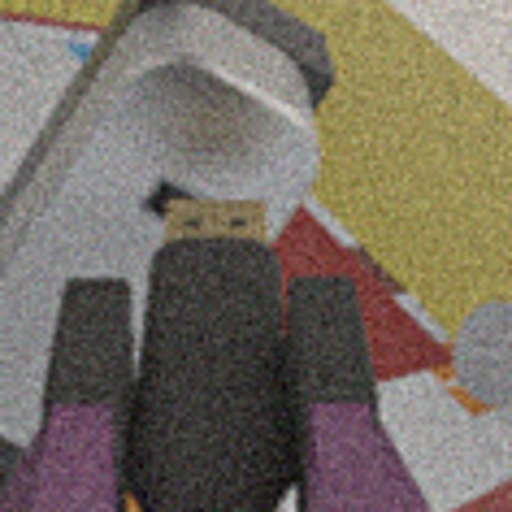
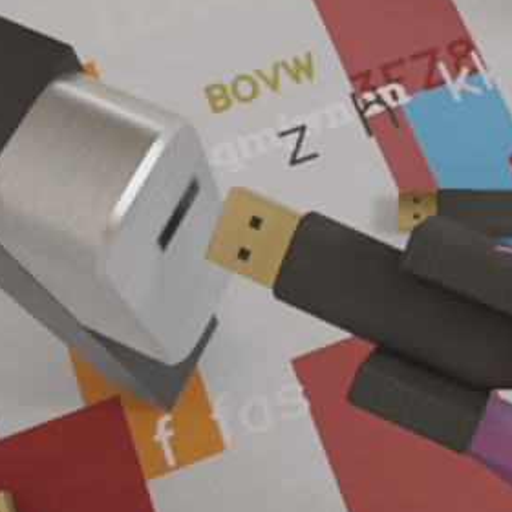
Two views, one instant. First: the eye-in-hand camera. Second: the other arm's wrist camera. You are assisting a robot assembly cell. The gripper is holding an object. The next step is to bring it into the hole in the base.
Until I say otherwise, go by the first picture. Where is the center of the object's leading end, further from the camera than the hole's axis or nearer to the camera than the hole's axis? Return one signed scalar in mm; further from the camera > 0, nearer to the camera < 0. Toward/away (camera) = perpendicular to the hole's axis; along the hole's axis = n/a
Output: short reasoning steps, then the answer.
The first picture: tip at [217, 215], hole at [193, 215]
The second picture: tip at [221, 221], hole at [178, 214]
Let g be the gap along the axis, d the offset away from the first picture's camera, and s the offset to the right in the first picture
s ≈ 3.0 mm
In the first picture it looks 0.0 mm out along the axis: 0.48 g + 0.88 d - 0.02 s = 0.0
In the second picture it looks 6.4 mm out along the axis: 0.94 g + 0.34 d - 0.09 s = 6.4
Solving: g = 8.8 mm, d = -4.7 mm
Answer: -4.7
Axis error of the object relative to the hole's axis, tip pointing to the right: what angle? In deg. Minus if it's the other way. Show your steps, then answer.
Tip at [217, 215]
30 mm back along its center line: [212, 368]
If it were straight, that would be at [219, 361]
The difference has a component of 7.3 px to the left
At about 10.14 px/mm, that's 7.3 / 10.14 = 0.7 mm
Its rear end leans asin(0.7 / 30) = 1° that way, so its tip points to the right
Answer: +1
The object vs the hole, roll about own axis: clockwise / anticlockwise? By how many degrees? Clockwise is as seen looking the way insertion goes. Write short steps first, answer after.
Across its tip, its midline runs from [167, 215] to [266, 215]
Matched to the hole, that would run from [175, 191] to [258, 238]
So it's rolled about 33° anticlockwise
Answer: 33° anticlockwise
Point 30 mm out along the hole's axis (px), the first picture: [190, 350]
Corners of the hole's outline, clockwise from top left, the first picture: [162, 179], [243, 223], [223, 250], [143, 206]
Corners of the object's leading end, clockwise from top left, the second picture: [229, 187], [239, 184], [214, 253], [203, 258]
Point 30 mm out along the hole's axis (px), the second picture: [346, 287]
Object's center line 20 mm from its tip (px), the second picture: [338, 274]
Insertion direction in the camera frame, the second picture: [-0.90, -0.39, 0.16]
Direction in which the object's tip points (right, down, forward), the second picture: [-0.90, -0.41, 0.13]
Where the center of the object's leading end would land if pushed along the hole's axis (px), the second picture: [171, 199]
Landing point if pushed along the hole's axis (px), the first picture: [216, 182]
